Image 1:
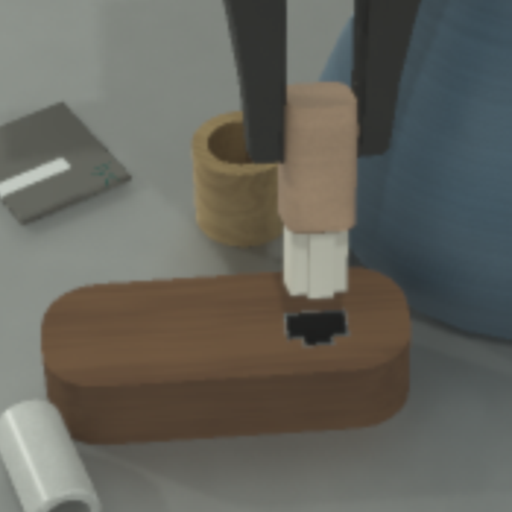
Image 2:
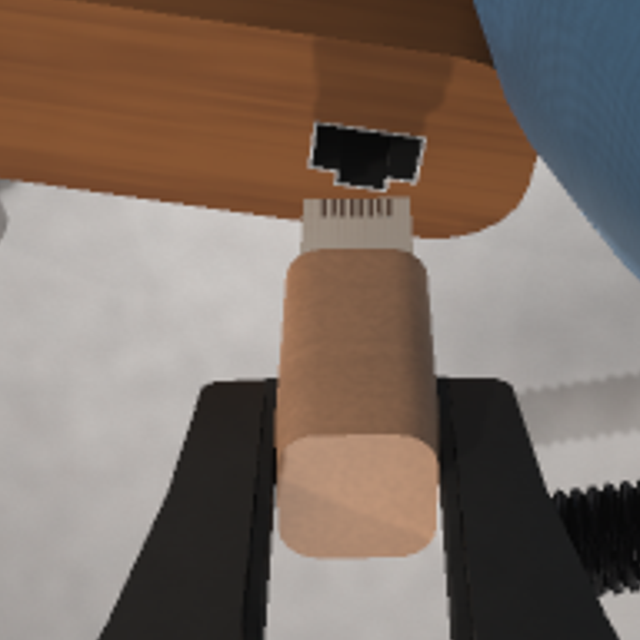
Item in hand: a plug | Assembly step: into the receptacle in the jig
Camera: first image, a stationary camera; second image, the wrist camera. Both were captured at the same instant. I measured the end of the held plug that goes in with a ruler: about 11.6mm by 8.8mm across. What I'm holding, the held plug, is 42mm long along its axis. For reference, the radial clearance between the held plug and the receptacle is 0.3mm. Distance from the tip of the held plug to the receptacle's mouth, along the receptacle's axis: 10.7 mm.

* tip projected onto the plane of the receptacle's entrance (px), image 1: (315, 324)
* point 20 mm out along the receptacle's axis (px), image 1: (315, 253)
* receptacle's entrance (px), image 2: (366, 152)
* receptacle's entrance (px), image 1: (316, 324)
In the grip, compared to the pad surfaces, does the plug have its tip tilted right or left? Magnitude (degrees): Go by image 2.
0.0 degrees
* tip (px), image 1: (314, 287)
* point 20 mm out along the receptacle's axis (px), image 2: (350, 290)
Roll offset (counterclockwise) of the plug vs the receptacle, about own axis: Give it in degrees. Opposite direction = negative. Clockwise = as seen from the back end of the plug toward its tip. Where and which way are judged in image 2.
+7.6
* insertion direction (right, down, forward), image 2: [0.08, -0.63, 0.77]
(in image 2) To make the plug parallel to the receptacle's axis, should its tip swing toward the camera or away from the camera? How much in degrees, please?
16.7 degrees toward
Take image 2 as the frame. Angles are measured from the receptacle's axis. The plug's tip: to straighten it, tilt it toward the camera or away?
Toward, by 16.7°.
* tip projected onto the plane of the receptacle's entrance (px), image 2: (364, 152)
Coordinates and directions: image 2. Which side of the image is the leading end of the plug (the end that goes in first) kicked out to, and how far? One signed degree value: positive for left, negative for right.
3.7°
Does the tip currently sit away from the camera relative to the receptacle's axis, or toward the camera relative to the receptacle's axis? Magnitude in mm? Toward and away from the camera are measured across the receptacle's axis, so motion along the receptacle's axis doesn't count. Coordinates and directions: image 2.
0.1 mm toward
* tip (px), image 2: (356, 222)
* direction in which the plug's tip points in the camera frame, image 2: [-0.02, -0.39, 0.92]
